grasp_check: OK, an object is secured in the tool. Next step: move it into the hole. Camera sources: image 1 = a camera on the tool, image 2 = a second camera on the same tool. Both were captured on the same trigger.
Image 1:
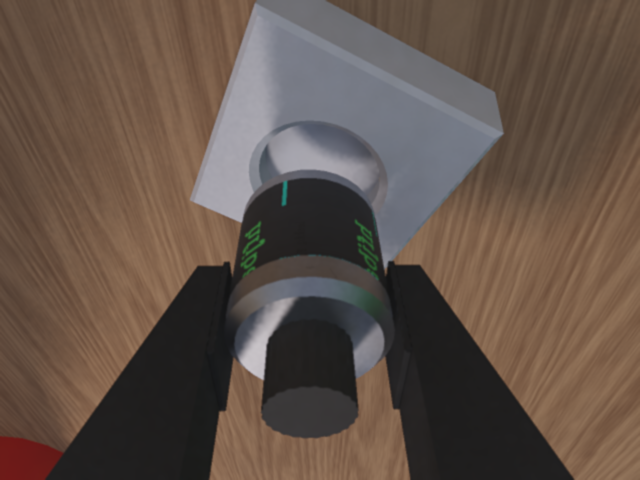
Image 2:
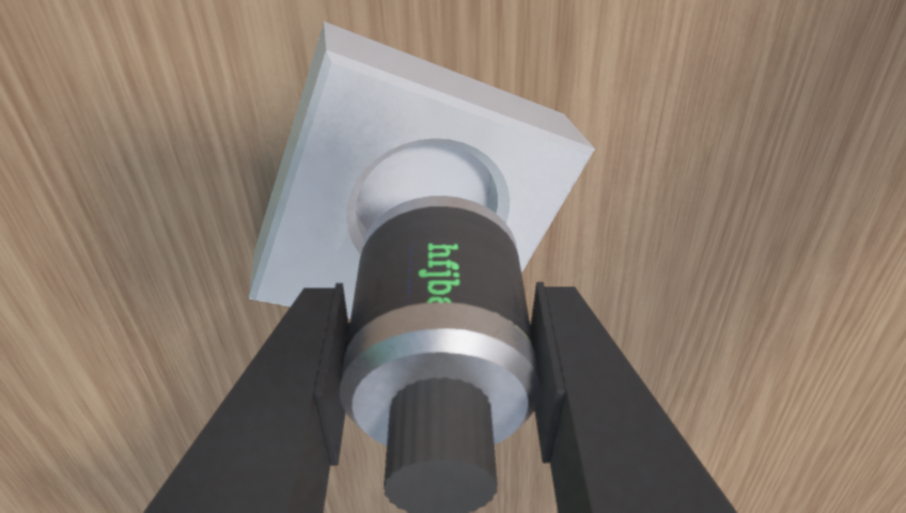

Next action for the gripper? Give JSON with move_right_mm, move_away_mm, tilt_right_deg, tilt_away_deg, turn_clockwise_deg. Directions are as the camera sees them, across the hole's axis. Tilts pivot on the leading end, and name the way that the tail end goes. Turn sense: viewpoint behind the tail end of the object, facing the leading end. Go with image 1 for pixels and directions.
{"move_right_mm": -0.4, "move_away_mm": 0.1, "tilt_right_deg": -9, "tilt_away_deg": 6, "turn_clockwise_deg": 0}
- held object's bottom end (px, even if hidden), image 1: x=309, y=220
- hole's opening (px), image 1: x=317, y=183
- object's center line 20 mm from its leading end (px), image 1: x=309, y=285
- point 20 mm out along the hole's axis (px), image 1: x=301, y=240
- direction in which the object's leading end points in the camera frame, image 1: [-0.02, -0.64, 0.76]
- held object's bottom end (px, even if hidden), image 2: x=439, y=253
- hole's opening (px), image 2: x=430, y=215
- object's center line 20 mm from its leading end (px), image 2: x=440, y=333
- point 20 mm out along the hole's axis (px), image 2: x=448, y=274
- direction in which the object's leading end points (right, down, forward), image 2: [-0.02, -0.64, 0.76]
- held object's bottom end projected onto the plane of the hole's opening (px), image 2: x=428, y=215
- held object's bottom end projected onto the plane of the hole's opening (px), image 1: x=318, y=183

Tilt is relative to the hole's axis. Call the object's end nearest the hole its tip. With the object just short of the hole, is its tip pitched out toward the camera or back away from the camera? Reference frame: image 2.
Out toward the camera

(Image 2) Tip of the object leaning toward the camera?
Yes
